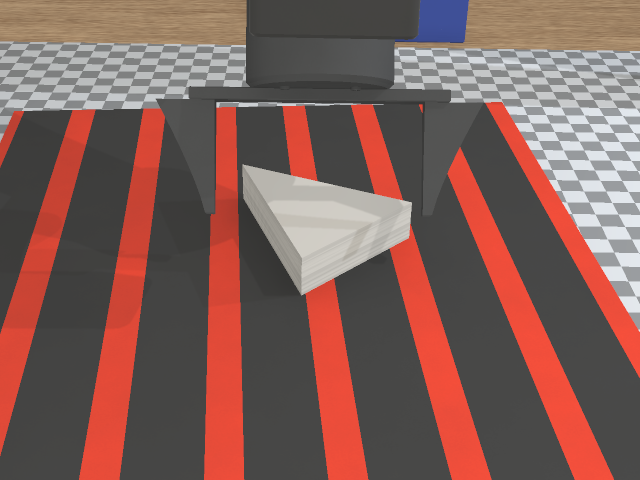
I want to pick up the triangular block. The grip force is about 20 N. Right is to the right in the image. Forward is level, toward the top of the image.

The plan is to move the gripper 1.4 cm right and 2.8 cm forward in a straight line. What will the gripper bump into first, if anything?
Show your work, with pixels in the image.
Path of the gripper's tip: [318, 215] to [345, 187]
Height above the table: 2.7 cm to 2.7 cm
Nothing is in the way.
Answer: Nothing
